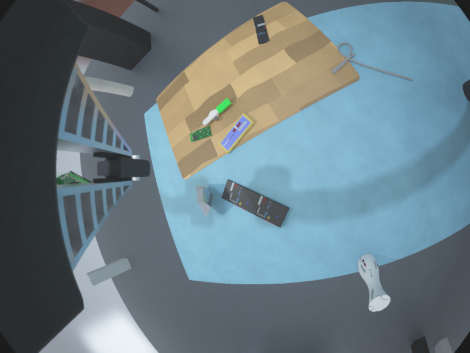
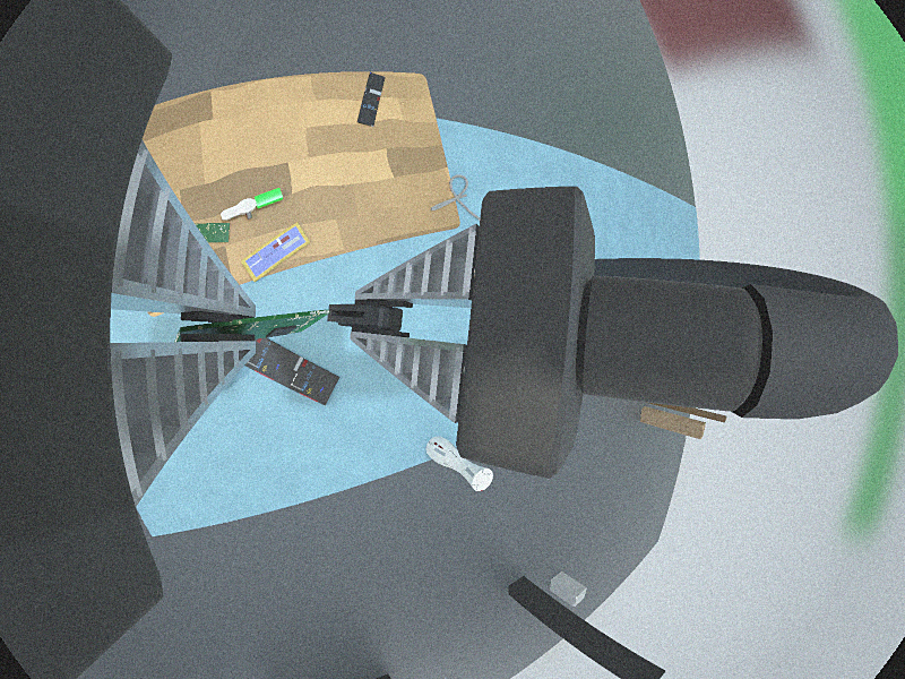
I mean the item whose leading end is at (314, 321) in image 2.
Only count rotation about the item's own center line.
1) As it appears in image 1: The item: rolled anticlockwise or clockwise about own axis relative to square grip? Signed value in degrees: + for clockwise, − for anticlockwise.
17

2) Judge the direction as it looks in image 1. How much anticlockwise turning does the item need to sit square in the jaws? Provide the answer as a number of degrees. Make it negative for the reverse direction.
17

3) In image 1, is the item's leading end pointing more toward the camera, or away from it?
toward
